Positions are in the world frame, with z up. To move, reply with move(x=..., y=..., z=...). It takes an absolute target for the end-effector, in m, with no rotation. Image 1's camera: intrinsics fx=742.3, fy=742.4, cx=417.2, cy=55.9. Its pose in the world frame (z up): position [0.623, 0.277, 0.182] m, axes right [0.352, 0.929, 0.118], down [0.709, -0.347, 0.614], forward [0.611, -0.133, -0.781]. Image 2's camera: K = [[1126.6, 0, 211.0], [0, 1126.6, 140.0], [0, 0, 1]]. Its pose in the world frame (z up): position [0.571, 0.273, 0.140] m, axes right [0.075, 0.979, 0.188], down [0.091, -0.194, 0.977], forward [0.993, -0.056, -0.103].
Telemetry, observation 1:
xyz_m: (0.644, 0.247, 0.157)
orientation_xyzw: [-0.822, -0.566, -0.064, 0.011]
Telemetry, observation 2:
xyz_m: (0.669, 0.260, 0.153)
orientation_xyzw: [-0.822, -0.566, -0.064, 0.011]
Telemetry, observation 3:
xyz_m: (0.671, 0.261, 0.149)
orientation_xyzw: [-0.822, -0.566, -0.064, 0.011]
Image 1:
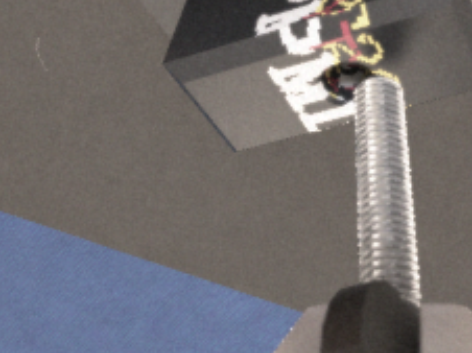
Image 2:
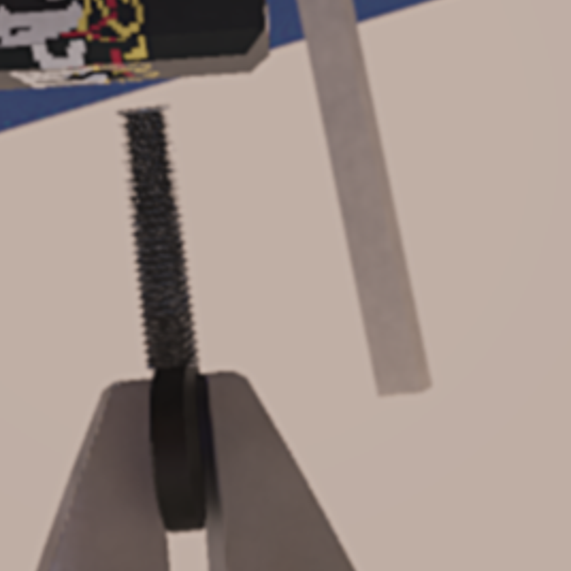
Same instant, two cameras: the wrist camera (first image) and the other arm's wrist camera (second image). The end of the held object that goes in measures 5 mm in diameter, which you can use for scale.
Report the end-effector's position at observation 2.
(0.669, 0.260, 0.153)
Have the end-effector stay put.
move(x=0.671, y=0.261, z=0.149)
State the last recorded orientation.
[-0.822, -0.566, -0.064, 0.011]
